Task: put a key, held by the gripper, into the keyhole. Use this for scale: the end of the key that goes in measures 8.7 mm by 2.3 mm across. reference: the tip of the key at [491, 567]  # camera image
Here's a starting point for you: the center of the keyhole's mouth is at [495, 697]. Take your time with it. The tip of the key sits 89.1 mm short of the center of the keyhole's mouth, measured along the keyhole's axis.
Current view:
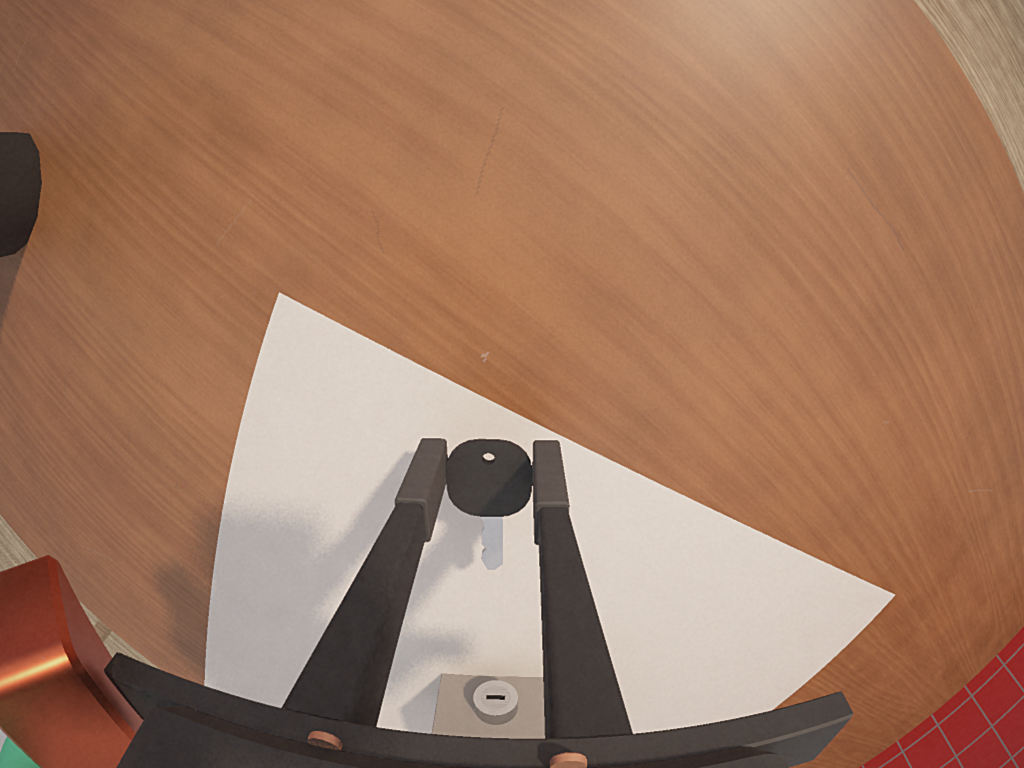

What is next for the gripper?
It's lined up and straight, so guide it straight in.

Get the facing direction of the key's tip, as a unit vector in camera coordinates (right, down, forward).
[-0.01, 0.94, 0.33]

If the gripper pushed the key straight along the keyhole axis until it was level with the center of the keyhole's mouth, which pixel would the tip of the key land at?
[495, 697]
